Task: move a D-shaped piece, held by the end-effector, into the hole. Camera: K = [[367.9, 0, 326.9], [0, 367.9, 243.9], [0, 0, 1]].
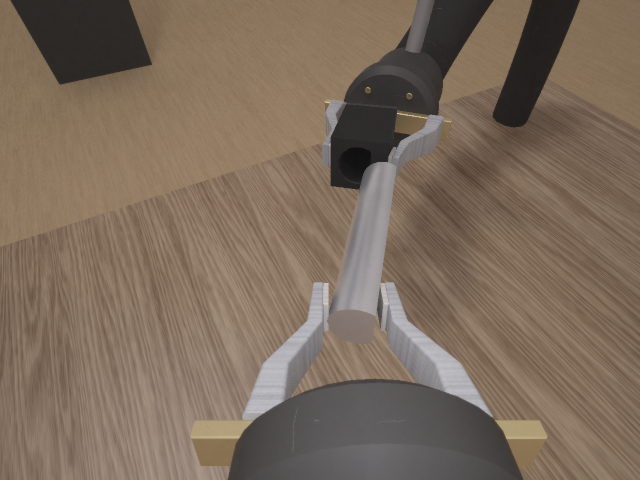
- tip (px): (382, 179)
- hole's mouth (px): (358, 166)
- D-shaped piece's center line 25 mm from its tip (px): (378, 202)
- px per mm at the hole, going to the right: 1.4
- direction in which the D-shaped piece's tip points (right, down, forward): [0.21, -0.69, 0.69]
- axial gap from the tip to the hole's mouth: 11.4 mm
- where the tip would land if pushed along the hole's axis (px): (384, 170)
